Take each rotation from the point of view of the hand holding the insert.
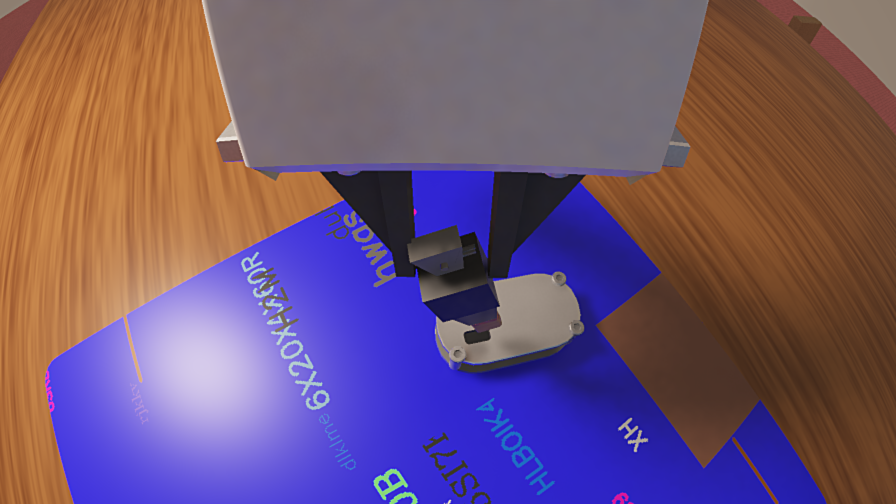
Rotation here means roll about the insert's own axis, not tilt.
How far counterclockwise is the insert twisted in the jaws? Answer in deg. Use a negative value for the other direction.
11.9
